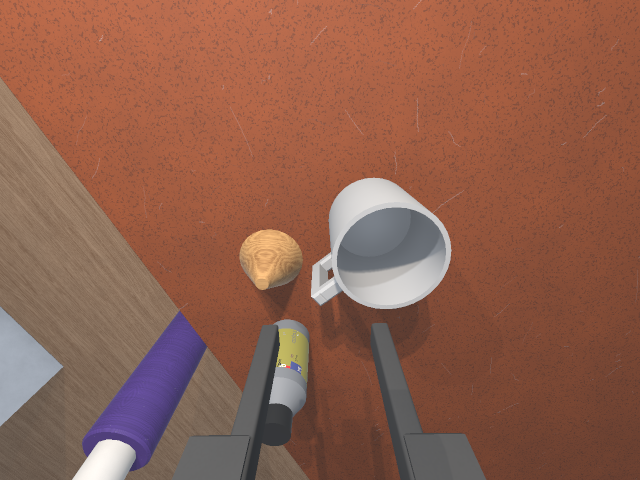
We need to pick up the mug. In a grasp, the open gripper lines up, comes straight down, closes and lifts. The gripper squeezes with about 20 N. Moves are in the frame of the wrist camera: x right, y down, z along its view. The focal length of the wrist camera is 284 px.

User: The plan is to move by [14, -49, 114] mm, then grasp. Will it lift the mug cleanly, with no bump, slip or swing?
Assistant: Yes
